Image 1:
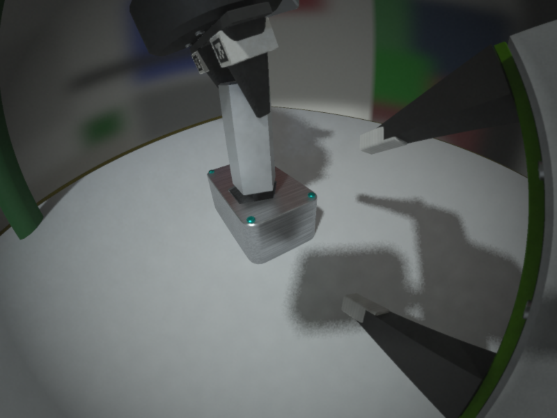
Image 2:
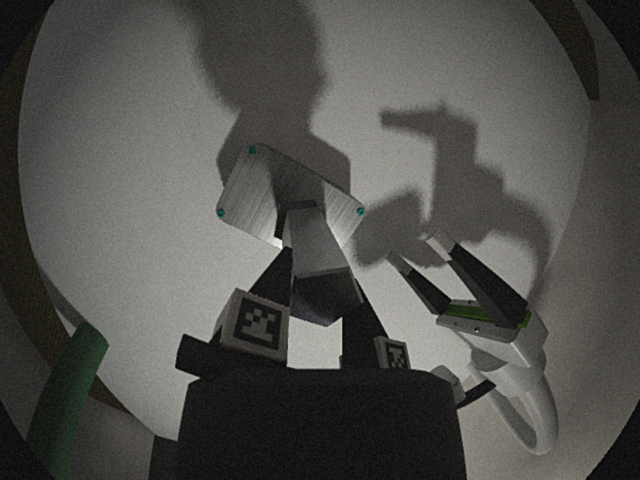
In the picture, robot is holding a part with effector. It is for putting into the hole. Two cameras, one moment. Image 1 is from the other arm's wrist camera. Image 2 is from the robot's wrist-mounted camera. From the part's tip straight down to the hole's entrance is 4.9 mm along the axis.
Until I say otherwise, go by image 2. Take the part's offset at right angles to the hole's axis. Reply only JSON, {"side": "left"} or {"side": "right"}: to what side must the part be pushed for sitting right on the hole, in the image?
{"side": "left"}
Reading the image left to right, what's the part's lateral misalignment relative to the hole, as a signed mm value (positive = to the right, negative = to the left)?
+3 mm
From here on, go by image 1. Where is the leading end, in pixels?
(255, 184)
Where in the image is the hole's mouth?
(253, 189)
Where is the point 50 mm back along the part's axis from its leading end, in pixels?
(248, 117)
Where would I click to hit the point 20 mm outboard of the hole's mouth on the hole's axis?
(250, 165)
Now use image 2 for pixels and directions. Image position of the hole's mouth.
(300, 224)
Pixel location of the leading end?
(304, 227)
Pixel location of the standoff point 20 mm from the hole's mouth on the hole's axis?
(302, 236)
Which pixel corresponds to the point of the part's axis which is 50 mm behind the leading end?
(315, 267)
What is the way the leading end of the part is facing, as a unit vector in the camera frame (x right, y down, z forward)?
[-0.17, -0.43, 0.89]
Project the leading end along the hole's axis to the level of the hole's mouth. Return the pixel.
(304, 224)
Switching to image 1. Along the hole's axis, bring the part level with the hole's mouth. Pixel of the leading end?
(256, 190)
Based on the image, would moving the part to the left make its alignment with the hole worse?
No
